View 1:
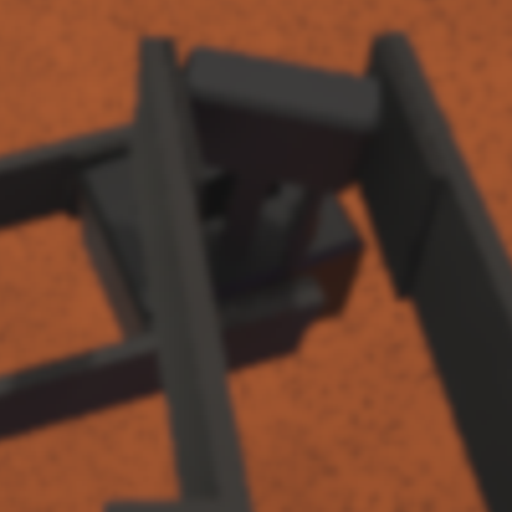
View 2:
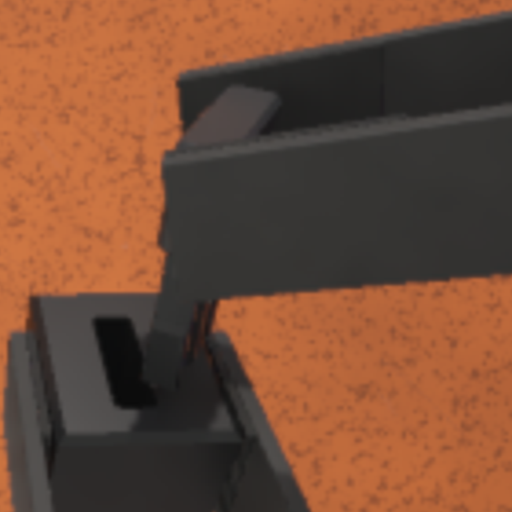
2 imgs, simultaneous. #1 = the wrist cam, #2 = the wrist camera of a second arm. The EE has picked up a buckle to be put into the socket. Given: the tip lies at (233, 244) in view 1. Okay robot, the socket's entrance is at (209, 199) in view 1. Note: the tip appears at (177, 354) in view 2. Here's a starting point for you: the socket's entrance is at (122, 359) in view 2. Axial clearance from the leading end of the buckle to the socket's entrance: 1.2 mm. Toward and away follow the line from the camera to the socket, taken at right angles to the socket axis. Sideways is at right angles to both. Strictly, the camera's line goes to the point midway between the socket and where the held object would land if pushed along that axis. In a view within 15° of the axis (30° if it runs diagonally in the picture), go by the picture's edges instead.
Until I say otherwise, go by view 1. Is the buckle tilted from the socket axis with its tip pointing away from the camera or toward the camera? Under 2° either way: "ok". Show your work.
If it were straight, the buckle would be seen about 27° from end-on
It's seen about 31° from end-on
Its rear end leans 31 - 27 = 4° away from the camera, so its tip points toward the camera
Final answer: toward
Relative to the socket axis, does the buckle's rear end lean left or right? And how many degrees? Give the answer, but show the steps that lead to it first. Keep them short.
Tip at (233, 244)
30 mm back along its center line: (263, 147)
If it were straight, that would be at (245, 154)
The difference has a component of 17.4 px right
At about 6.82 px/mm, that's 17.4 / 6.82 = 2.6 mm
Its rear end leans asin(2.6 / 30) = 5° that way, so its tip points left
Final answer: right, 5°
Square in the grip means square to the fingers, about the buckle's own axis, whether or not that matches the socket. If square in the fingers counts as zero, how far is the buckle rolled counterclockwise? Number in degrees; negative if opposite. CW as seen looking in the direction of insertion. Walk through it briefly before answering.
Across its tip, its midline runs from (170, 230) to (296, 257)
Square in the fingers, that would run from (170, 245) to (296, 243)
So it's rolled about 15° clockwise
Final answer: -15
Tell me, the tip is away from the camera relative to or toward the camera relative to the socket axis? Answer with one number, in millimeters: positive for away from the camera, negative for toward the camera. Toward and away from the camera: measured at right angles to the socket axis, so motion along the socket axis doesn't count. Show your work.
View 1: tip at (233, 244), socket at (209, 199)
View 2: tip at (177, 354), socket at (122, 359)
Let g be the gap along the axis, d the offset away from view 1's camera, and s the offset to the right in view 1
s ≈ 4.9 mm
In view 1 it looks -7.3 mm out along the axis: 0.48 g + 0.88 d - 0.02 s = -7.3
In view 2 it looks 3.1 mm out along the axis: 0.74 g + 0.12 d + 0.66 s = 3.1
Solving: g = 1.3 mm, d = -8.9 mm
Final answer: -8.9
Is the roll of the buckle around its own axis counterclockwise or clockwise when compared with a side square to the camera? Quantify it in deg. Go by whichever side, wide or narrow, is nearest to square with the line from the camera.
counterclockwise, 6°
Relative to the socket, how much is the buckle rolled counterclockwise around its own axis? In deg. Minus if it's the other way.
-33
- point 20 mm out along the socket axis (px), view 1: (214, 140)
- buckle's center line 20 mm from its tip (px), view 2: (198, 263)
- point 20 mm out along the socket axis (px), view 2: (142, 276)
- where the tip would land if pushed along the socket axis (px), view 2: (175, 359)
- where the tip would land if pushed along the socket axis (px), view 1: (232, 247)
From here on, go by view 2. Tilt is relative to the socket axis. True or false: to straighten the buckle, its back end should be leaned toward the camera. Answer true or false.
true
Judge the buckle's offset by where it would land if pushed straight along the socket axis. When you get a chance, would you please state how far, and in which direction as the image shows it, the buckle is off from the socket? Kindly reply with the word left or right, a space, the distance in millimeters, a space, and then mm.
right 9.4 mm
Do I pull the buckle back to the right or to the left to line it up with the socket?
left
